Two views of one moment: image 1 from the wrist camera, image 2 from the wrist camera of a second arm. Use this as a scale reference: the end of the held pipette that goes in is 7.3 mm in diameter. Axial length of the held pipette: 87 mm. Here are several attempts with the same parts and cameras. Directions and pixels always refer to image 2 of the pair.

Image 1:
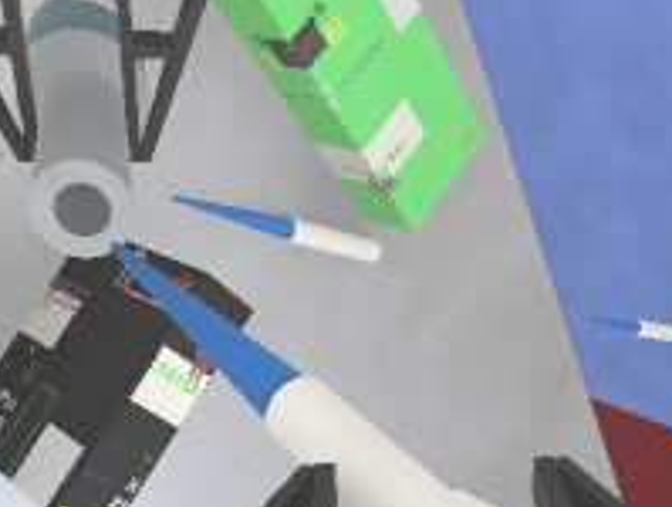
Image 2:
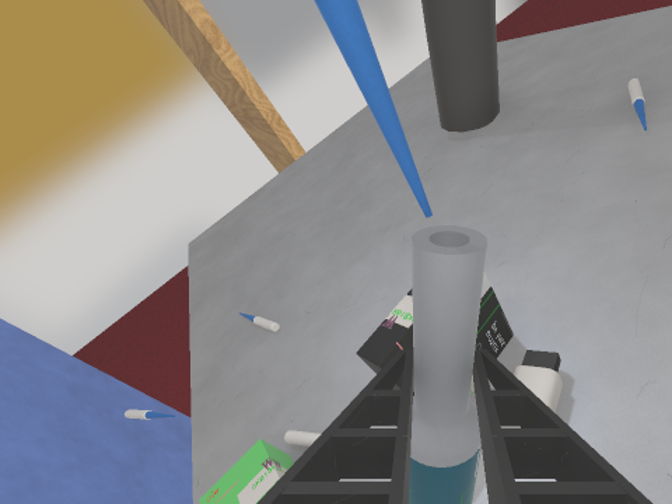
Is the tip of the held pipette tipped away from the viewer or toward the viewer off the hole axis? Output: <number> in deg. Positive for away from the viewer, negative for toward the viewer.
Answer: -1.7

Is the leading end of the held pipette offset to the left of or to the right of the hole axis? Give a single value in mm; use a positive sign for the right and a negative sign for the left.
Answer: -4.1

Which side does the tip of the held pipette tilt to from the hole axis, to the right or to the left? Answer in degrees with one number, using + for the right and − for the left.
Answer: 24.5

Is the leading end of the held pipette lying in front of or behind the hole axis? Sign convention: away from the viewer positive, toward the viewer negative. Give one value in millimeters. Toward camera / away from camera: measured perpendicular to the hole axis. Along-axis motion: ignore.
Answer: 4.2
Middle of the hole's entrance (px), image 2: (449, 238)

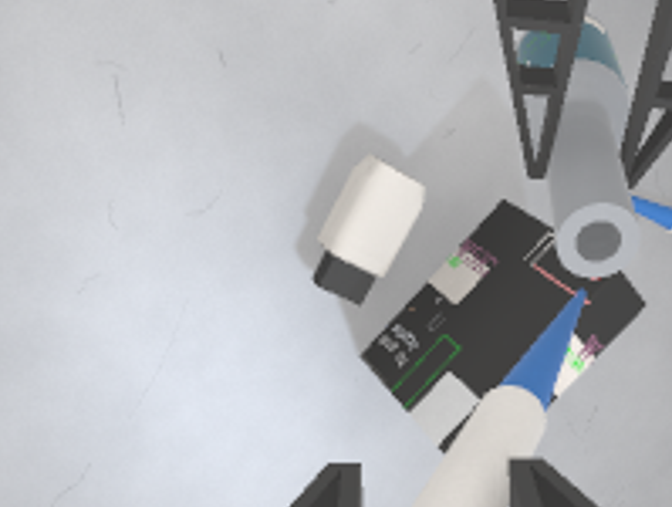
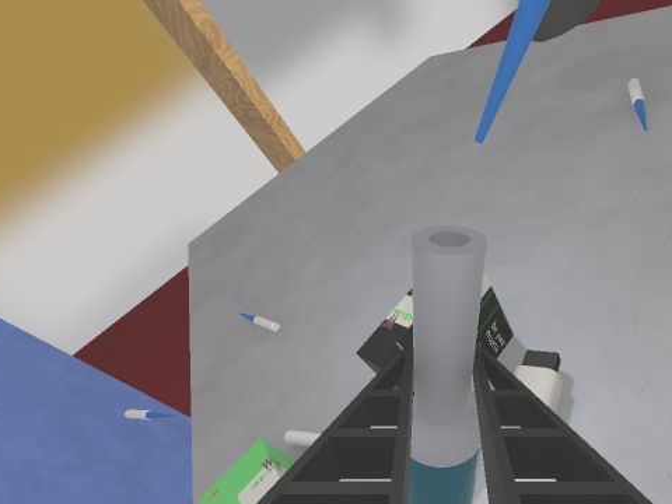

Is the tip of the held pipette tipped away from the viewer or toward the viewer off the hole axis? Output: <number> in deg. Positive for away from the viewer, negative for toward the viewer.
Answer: 8.4

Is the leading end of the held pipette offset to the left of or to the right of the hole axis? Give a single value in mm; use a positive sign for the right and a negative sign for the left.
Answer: 4.0

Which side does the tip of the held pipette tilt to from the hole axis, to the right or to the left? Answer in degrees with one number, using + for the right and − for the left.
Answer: -18.4

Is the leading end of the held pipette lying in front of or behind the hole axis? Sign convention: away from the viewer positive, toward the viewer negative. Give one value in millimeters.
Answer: 1.1
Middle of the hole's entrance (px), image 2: (449, 238)

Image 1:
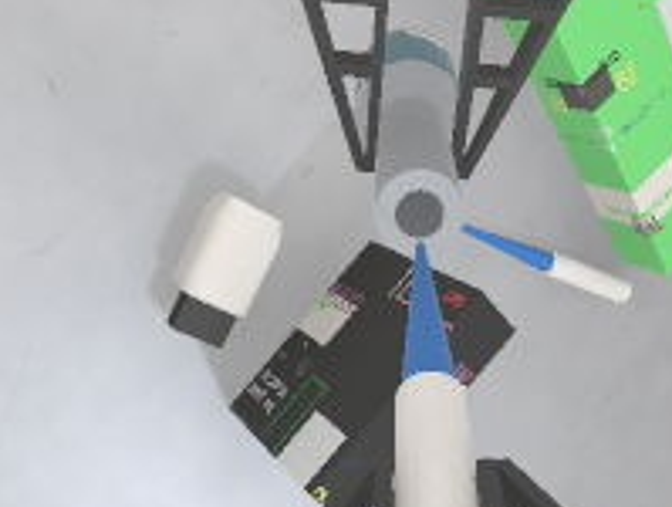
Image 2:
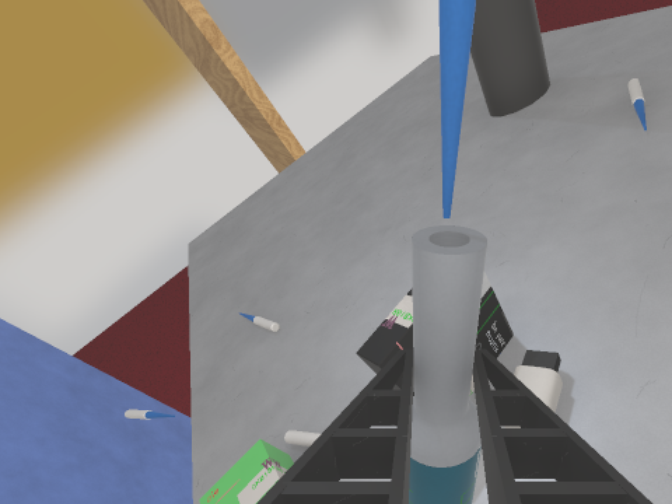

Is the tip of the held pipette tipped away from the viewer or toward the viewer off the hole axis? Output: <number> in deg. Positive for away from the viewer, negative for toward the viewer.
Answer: -1.5

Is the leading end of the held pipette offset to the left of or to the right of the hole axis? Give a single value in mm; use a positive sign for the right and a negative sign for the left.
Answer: -0.8

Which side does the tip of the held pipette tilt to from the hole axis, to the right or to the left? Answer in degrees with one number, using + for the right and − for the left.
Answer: -0.4

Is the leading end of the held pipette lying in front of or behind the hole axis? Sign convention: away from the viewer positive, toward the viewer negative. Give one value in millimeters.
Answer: 4.3
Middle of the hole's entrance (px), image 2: (449, 238)

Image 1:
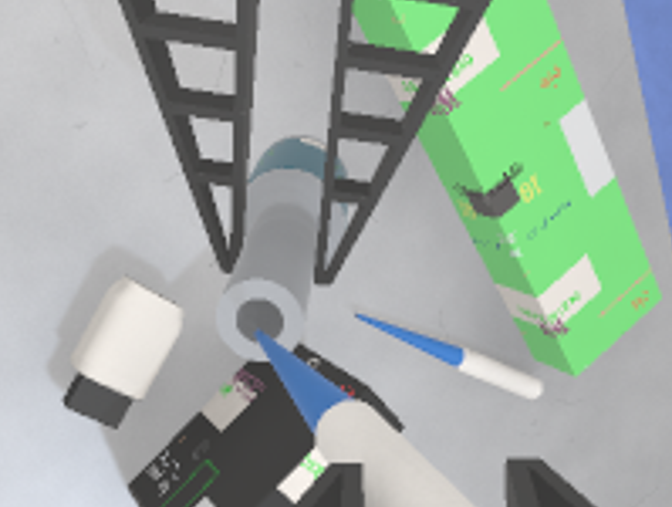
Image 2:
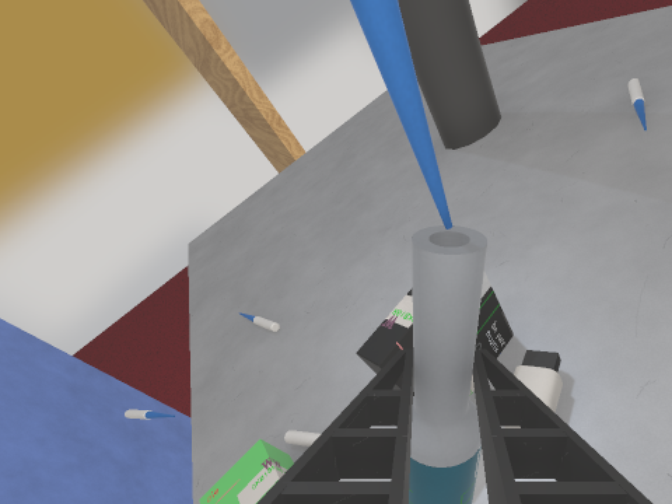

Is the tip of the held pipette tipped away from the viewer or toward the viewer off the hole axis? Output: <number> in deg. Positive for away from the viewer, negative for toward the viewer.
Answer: 10.7

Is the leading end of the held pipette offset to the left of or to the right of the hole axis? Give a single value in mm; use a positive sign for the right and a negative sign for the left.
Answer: -0.2

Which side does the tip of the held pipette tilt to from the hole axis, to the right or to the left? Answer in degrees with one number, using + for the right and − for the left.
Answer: 18.9

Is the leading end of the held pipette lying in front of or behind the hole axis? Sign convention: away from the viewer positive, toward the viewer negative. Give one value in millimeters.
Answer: 1.5
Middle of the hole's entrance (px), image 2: (449, 238)
